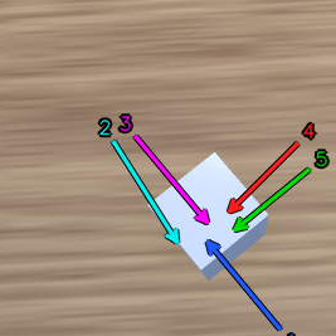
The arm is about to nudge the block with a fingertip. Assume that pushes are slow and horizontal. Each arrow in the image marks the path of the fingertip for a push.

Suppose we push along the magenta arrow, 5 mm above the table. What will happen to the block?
It slides along with almost no turn.
